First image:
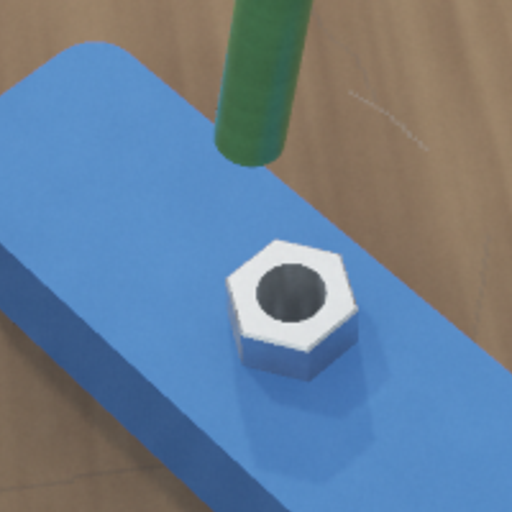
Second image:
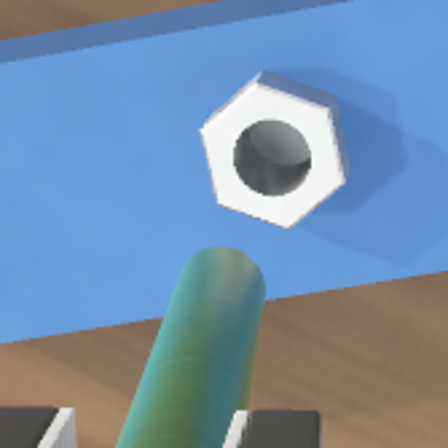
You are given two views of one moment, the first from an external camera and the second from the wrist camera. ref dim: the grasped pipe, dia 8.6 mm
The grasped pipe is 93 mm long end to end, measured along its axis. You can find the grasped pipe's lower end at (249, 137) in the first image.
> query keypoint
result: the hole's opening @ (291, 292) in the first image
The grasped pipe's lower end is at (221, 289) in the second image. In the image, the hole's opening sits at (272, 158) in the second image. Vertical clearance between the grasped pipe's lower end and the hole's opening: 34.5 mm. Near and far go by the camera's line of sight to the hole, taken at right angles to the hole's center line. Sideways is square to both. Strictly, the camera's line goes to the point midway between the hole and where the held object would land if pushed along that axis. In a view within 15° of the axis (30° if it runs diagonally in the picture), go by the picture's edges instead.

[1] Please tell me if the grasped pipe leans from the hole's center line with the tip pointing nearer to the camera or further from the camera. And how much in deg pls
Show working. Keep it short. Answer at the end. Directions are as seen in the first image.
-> Tip at (249, 137)
20 mm back along its center line: (268, 32)
If it were straight, that would be at (244, 28)
The difference has a component of 3.2 px nearer to the camera
At about 6.88 px/mm, that's 3.2 / 6.88 = 0.5 mm
Its back end leans asin(0.5 / 20) = 1° that way, so its tip points further from the camera
Final answer: Further, 1°
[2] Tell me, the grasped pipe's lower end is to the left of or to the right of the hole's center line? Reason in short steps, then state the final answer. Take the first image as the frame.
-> Tip at (249, 137), hole at (291, 292)
Gap along the axis ≈ 34.5 mm
Pushed straight in, it lands at (257, 303)
Its miss has a component of 34.5 px to the left
Scale that way ≈ 7.89 px/mm
Offset = 34.5 / 7.89 = 4.4 mm
Final answer: Left
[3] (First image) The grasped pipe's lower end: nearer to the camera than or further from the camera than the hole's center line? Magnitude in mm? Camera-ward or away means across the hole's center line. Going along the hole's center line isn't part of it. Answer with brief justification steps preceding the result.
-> The first image: tip at (249, 137), hole at (291, 292)
The second image: tip at (221, 289), hole at (272, 158)
Let g be the gap along the axis, d the offset away from the first image's camera, and s the offset to the right in the first image
s ≈ -4.4 mm
In the first image it looks 18.2 mm out along the axis: 0.56 g + 0.83 d + 0.01 s = 18.2
In the second image it looks 1.0 mm across the axis (right is positive): -1.0 d + 0.09 s = 1.0
Solving: g = 34.6 mm, d = -1.4 mm
Final answer: Nearer, 1.4 mm
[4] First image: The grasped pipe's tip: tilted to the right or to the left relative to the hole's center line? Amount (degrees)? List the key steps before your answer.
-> Tip at (249, 137)
20 mm back along its center line: (268, 32)
If it were straight, that would be at (244, 28)
The difference has a component of 23.7 px to the right
At about 8.9 px/mm, that's 23.7 / 8.9 = 2.7 mm
Its back end leans asin(2.7 / 20) = 8° that way, so its tip points to the left
Final answer: Left, 8°
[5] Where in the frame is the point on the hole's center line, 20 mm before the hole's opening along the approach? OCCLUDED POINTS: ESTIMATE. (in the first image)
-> (288, 199)
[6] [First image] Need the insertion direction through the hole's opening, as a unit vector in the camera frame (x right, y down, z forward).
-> [0.05, 0.68, 0.73]
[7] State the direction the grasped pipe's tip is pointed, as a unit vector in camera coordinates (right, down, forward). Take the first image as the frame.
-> [-0.09, 0.66, 0.74]
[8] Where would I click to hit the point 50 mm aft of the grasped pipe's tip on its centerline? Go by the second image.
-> (183, 437)
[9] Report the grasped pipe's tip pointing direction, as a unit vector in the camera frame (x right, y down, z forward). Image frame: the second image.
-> [-0.05, -0.29, 0.96]
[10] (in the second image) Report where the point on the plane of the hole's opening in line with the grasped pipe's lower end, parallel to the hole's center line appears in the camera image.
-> (264, 195)
